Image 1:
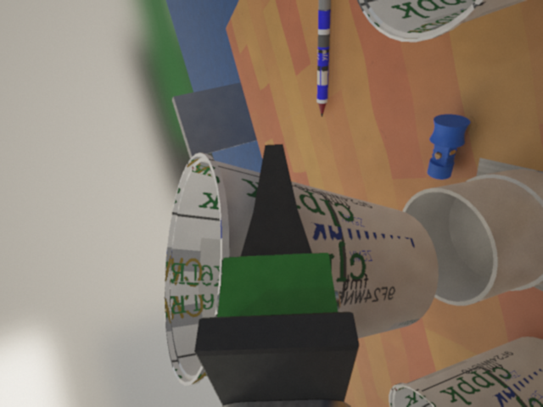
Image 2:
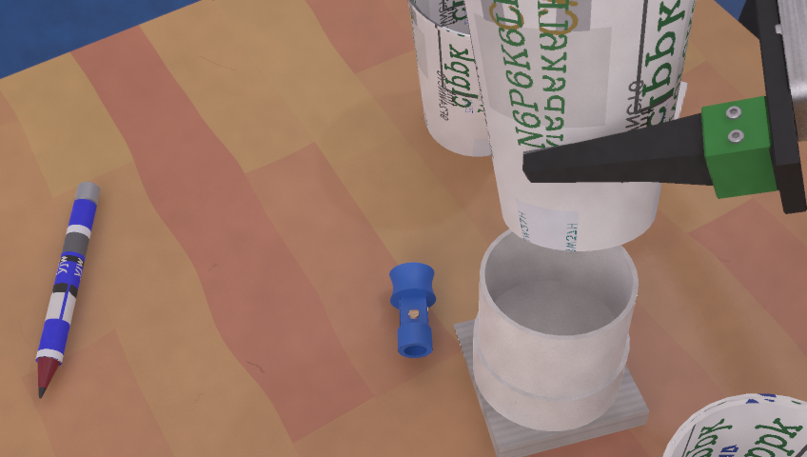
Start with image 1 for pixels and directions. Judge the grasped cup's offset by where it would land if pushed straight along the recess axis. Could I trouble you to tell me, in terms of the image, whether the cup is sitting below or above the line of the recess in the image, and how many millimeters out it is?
Below, 3 mm
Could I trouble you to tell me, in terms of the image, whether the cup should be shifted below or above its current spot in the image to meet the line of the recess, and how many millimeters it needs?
Above, 3 mm
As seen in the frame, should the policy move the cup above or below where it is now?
Above
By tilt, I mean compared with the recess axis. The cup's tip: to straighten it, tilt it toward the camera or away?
Toward, by 10°.
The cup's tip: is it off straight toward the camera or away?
Away, by 10°.
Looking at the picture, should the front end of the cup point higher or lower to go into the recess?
higher
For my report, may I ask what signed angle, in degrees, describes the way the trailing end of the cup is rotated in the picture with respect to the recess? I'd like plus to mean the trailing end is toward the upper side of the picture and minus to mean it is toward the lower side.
+12°
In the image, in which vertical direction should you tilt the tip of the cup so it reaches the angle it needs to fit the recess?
Up
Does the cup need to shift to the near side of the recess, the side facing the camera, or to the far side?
far
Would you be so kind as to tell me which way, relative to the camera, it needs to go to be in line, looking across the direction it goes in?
Away from the camera
